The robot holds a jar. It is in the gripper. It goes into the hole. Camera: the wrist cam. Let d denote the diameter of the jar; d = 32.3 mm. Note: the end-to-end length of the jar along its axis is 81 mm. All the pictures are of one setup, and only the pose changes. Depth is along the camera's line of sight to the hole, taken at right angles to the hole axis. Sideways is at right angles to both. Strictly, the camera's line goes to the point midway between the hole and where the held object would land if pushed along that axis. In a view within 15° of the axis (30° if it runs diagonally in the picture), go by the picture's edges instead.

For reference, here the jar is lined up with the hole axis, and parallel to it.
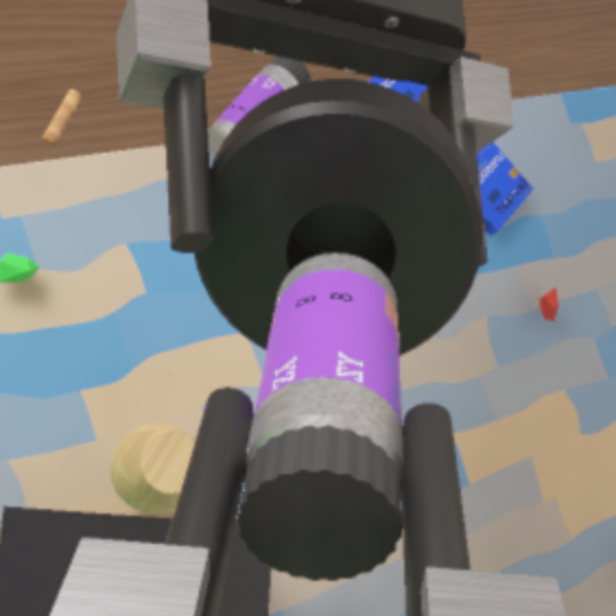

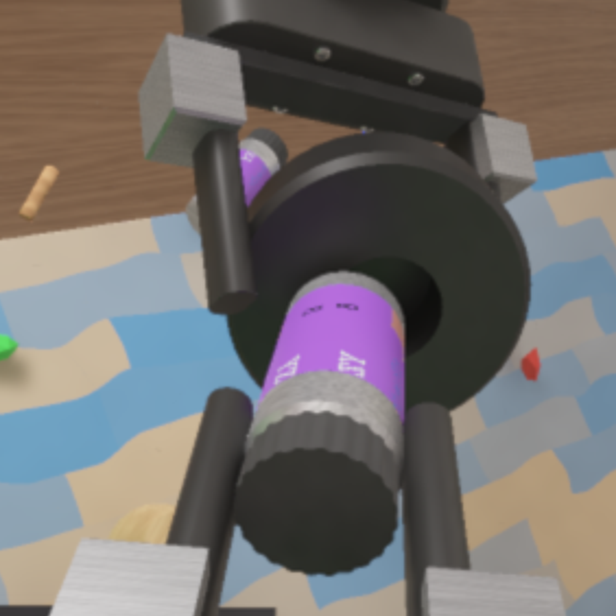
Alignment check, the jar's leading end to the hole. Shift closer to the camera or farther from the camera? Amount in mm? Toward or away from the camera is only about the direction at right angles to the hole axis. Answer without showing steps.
2.6 mm farther
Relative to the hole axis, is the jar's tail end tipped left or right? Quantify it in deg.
6.9 degrees left
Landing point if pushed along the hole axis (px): [343, 311]

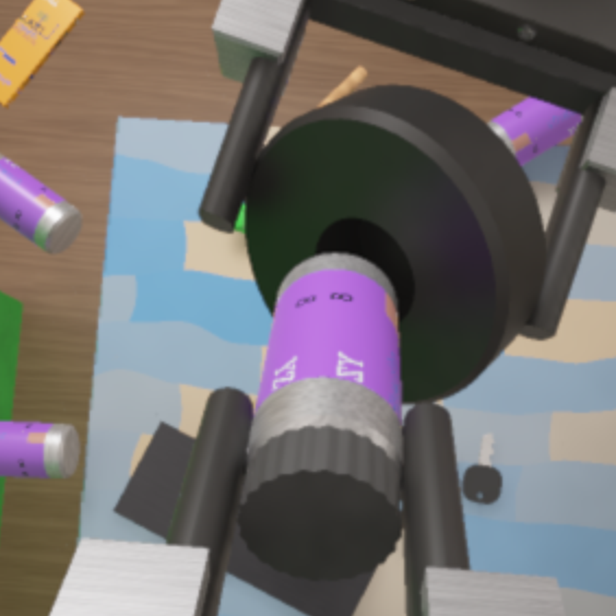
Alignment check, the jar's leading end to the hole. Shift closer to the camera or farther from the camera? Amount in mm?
3.1 mm closer
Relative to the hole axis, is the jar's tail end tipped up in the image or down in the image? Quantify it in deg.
22.8 degrees down
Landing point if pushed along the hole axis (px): [360, 287]

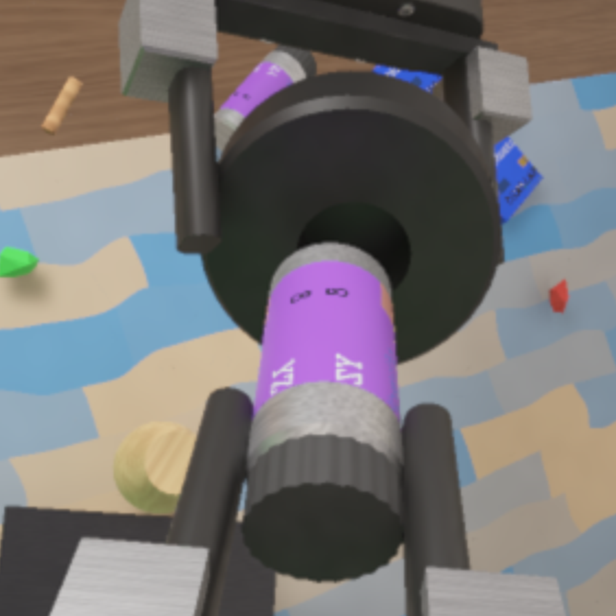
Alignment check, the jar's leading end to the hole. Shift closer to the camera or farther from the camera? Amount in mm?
0.2 mm closer
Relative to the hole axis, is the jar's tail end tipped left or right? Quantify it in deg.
1.9 degrees right
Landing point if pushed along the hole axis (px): [334, 255]

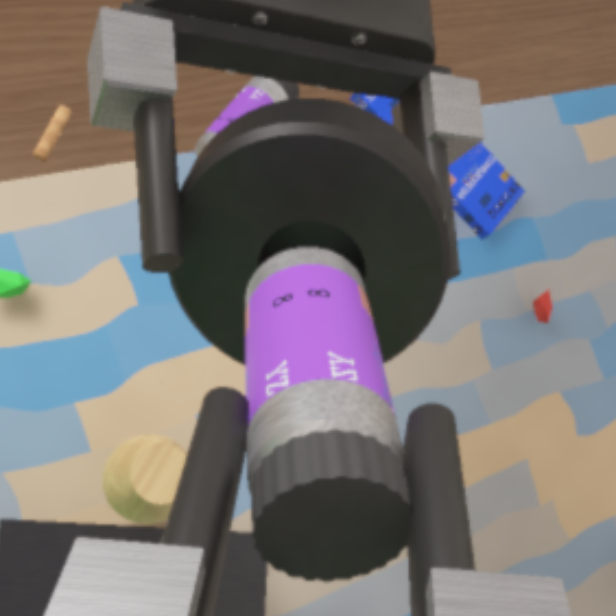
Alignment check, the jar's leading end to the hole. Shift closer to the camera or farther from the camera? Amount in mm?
7.5 mm farther
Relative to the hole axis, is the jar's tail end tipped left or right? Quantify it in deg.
8.3 degrees right
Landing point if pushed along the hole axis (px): [312, 249]
